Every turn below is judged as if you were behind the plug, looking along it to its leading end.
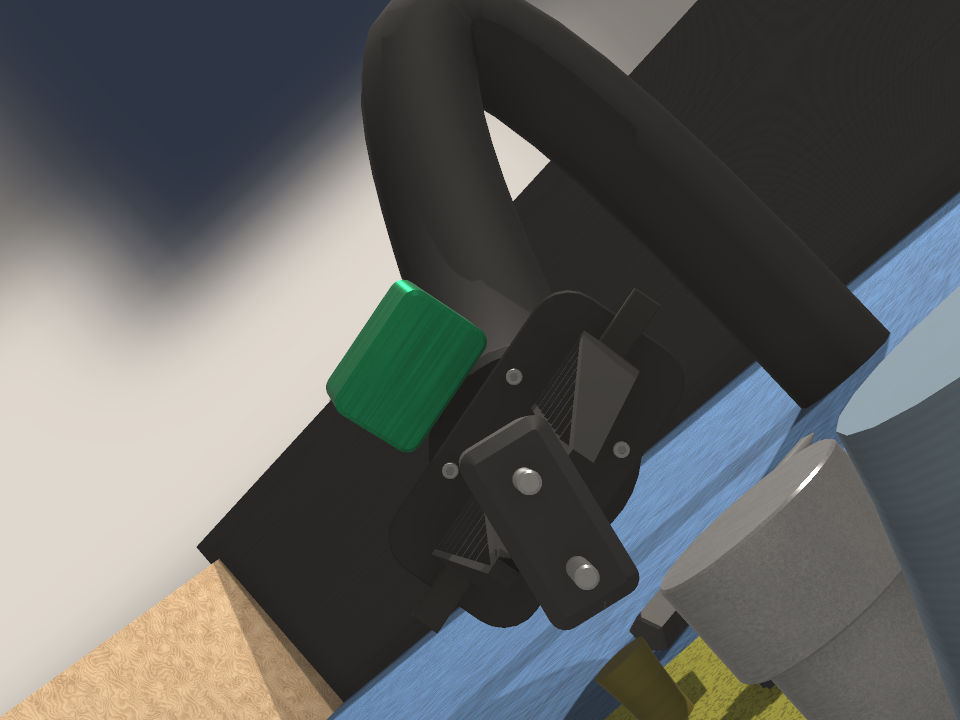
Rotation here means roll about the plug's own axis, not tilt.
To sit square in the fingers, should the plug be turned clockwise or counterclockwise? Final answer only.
clockwise

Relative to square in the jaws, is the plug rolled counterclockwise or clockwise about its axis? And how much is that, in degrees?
counterclockwise, 25°
